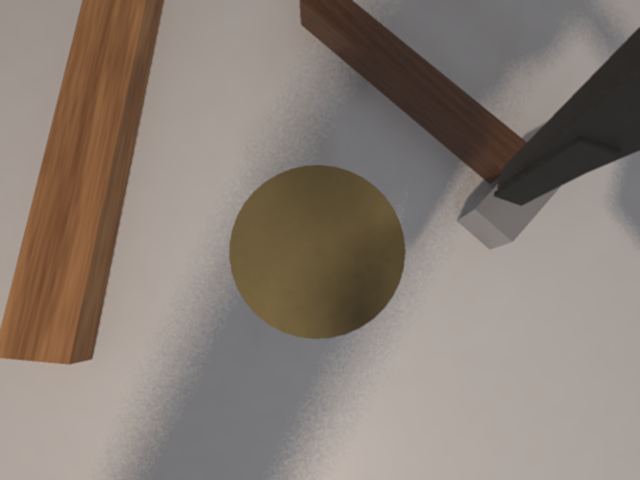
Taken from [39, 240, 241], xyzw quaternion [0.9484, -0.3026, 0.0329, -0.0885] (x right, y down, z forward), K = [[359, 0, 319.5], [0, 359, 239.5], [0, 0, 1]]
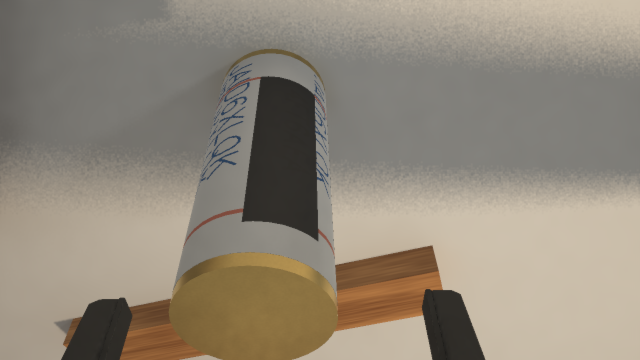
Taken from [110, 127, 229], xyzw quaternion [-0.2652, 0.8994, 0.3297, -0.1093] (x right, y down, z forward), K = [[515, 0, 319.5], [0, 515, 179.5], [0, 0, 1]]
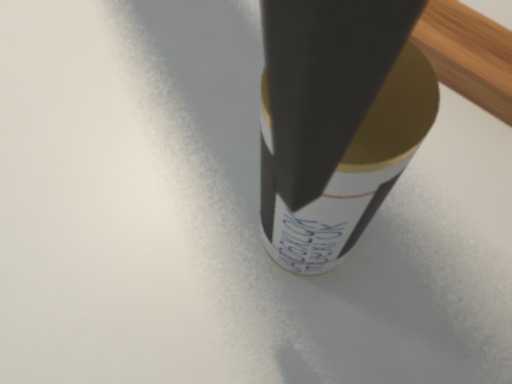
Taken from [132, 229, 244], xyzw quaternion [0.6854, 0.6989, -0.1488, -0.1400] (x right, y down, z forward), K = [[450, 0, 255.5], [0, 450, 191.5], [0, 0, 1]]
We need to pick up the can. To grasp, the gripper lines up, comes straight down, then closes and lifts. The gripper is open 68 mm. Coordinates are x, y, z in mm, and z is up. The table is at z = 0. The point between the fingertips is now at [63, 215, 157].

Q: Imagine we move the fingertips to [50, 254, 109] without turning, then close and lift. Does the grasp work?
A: Yes

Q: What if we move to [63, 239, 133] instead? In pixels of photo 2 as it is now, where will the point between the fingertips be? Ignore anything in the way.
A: [238, 277]

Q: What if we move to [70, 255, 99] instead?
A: [208, 218]

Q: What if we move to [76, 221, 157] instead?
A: [212, 298]

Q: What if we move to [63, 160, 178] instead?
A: [463, 224]

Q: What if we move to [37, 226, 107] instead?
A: [331, 220]

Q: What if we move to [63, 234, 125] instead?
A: [247, 247]
